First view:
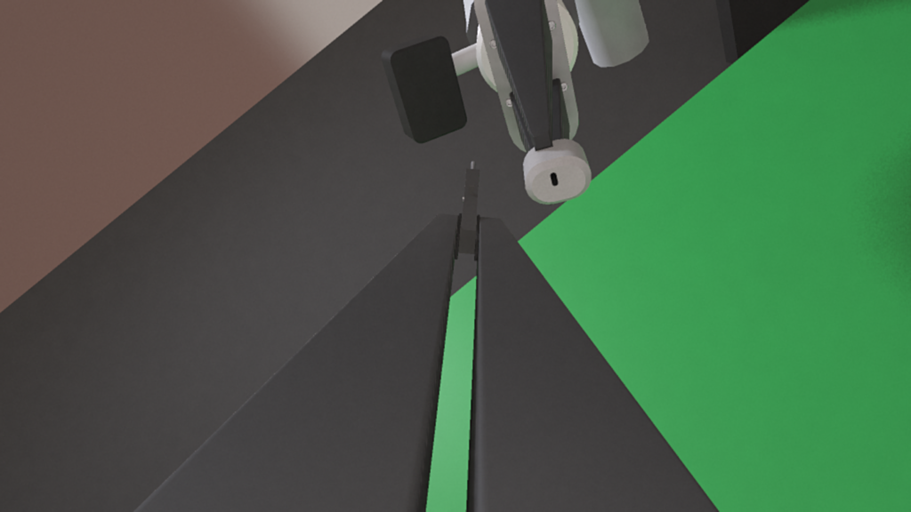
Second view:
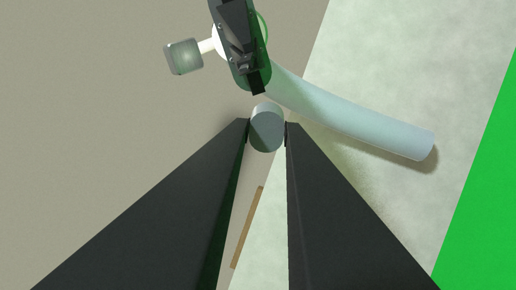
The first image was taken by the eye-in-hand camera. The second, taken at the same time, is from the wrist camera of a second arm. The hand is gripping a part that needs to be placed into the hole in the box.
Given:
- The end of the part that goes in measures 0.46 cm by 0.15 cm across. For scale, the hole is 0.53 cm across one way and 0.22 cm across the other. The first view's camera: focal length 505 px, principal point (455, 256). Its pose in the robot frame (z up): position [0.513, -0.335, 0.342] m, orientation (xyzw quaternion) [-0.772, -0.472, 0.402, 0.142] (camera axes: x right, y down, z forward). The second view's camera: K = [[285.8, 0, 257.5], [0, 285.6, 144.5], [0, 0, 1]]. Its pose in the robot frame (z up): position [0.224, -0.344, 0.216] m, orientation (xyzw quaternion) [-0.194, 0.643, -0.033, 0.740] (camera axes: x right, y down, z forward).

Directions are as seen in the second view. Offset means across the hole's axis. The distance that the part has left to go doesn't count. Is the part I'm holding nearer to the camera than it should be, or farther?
It's nearer than it should be.
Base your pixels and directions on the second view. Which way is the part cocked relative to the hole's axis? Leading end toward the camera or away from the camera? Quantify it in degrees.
0°
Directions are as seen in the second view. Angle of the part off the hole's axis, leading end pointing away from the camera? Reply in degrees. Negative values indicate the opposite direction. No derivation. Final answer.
0
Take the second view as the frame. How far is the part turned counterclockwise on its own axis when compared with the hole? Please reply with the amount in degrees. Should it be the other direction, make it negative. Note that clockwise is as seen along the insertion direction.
-21
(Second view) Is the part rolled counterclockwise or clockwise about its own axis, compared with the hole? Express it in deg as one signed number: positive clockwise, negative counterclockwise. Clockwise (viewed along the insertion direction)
+21
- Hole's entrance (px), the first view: (554, 179)
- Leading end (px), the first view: (473, 167)
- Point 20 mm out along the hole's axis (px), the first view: (560, 210)
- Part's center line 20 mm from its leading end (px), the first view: (470, 196)
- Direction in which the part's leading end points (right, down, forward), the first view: [0.06, -0.59, 0.80]
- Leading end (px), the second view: (243, 69)
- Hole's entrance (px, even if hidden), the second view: (263, 118)
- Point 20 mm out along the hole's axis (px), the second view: (264, 105)
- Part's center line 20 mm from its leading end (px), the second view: (246, 61)
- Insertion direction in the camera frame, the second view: [-0.05, 0.47, -0.88]
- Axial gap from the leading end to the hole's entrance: 0.0002 m
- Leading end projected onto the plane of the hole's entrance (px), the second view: (243, 69)
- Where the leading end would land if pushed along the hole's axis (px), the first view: (473, 166)
